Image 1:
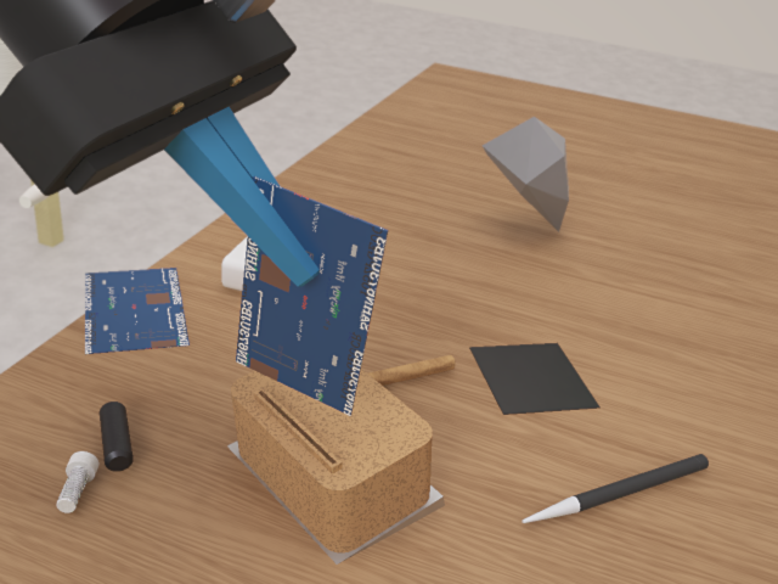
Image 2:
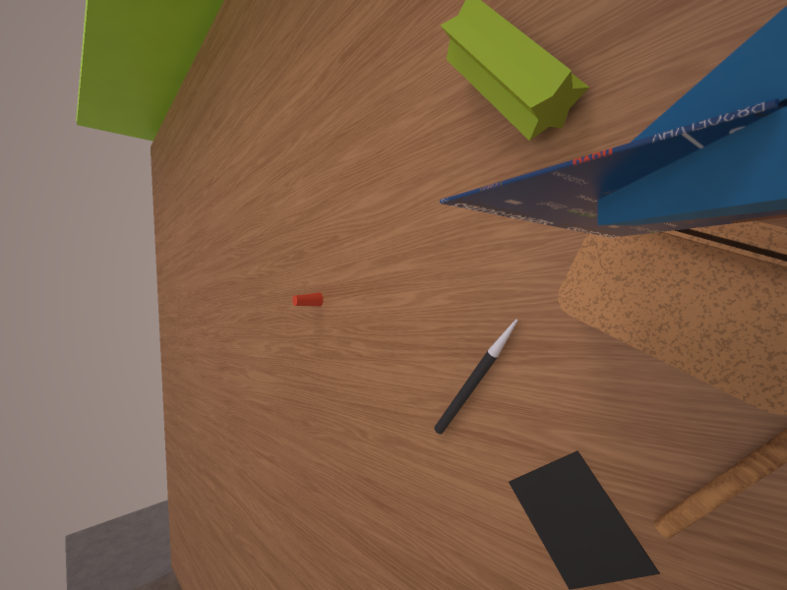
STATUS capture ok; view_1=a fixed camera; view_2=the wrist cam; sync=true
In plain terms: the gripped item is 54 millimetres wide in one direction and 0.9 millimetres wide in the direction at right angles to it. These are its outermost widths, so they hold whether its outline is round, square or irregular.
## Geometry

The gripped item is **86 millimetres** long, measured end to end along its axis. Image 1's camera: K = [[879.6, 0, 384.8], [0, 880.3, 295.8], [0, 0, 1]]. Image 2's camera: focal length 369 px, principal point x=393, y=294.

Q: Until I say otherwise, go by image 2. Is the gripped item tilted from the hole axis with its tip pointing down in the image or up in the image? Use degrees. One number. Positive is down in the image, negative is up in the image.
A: -3
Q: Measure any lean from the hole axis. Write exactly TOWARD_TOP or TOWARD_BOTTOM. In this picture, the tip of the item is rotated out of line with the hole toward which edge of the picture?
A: TOWARD_TOP
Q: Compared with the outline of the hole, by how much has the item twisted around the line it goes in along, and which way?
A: Anticlockwise, 25°.
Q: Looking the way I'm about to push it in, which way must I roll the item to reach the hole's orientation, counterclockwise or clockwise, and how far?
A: Clockwise, 25°.
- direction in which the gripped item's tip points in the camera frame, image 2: [0.81, 0.00, 0.59]
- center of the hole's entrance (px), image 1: x=295, y=425
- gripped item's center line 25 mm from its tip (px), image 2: x=675, y=215
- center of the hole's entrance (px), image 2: x=710, y=237
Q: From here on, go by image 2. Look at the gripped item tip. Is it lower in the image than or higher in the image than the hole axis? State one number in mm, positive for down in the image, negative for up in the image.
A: 0.1
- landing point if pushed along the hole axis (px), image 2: x=710, y=237
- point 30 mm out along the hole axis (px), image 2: x=700, y=218
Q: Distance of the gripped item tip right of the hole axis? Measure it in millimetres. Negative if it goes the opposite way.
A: 0.2
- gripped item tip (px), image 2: x=704, y=225
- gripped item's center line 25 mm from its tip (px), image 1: x=299, y=339
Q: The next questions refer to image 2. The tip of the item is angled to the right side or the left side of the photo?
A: It is angled to the right side.
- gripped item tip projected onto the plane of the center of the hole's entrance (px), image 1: x=295, y=425
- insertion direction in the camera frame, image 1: [0.00, 0.82, 0.57]
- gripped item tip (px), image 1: x=292, y=388
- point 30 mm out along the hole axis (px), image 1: x=291, y=369
